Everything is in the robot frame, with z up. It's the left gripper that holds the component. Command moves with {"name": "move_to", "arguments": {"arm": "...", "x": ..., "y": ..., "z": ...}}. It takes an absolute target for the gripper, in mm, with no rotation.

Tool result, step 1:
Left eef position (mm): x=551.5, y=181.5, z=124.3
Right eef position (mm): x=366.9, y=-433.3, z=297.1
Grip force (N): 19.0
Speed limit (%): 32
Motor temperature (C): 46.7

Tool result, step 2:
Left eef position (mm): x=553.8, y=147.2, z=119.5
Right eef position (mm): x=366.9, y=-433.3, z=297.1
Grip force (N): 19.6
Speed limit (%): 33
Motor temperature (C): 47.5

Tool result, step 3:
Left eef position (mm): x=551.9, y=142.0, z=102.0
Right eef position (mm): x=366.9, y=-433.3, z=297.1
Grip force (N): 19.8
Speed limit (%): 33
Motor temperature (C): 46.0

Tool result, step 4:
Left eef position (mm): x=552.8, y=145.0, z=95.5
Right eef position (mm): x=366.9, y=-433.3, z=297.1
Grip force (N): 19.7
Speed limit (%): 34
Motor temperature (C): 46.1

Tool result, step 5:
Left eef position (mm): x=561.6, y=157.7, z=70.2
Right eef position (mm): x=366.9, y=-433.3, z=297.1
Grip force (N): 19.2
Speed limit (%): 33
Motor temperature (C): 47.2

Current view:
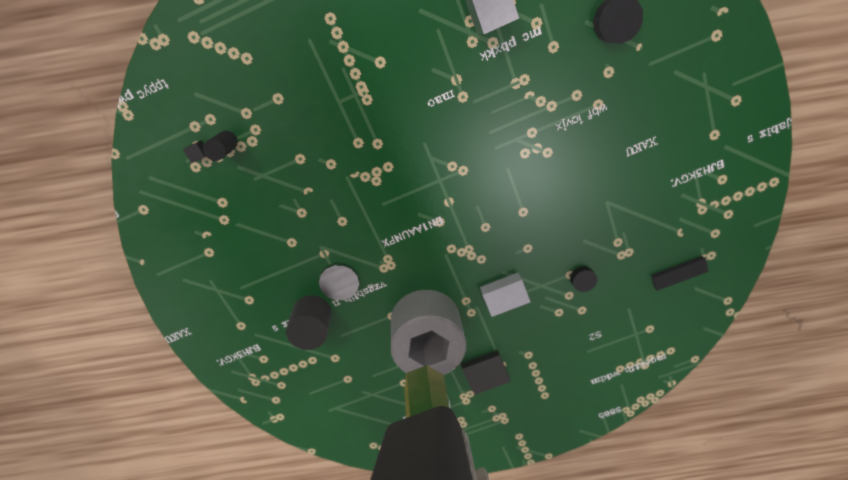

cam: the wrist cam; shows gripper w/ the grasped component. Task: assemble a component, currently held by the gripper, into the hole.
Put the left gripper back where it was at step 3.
{"name": "move_to", "arguments": {"arm": "left", "x": 551.9, "y": 142.0, "z": 102.0}}

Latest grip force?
19.2 N
